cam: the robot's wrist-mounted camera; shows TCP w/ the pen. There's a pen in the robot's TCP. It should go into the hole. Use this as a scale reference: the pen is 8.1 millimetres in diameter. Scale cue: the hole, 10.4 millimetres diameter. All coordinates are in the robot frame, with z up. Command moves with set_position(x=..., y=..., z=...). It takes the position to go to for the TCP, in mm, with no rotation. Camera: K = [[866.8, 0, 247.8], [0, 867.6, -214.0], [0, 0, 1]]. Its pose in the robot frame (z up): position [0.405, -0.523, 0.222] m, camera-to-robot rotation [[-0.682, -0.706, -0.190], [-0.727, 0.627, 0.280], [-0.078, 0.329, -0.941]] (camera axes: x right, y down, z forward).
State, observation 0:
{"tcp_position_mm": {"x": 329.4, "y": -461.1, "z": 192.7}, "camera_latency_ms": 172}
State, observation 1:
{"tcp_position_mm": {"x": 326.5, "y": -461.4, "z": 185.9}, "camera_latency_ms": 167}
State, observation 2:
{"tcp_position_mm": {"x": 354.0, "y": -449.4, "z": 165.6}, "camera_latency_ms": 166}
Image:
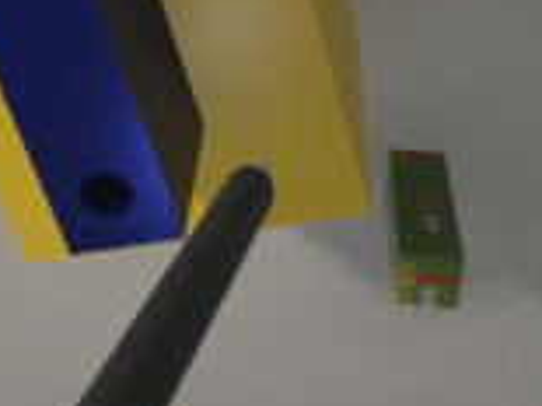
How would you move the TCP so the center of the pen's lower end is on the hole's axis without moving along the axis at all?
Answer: set_position(x=364.0, y=-417.8, z=165.6)
